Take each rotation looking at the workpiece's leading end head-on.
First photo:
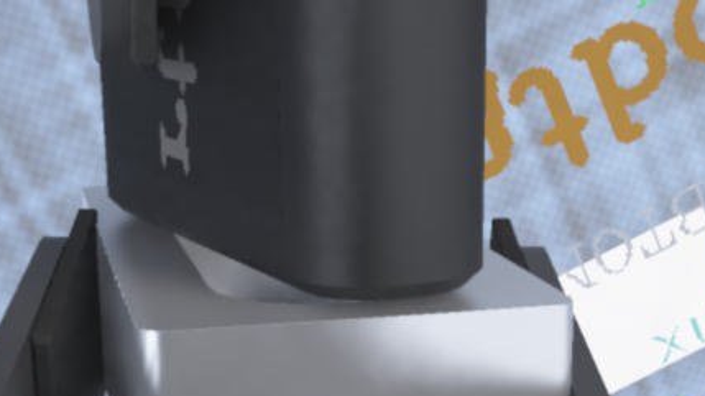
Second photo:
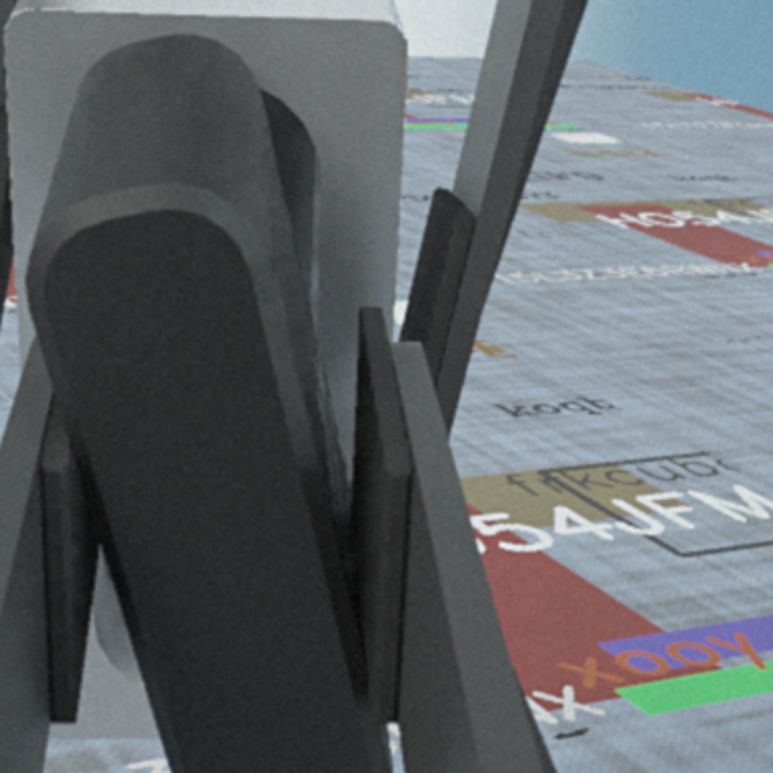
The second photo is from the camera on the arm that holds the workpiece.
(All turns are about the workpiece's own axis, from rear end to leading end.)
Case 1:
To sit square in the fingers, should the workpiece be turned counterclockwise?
yes
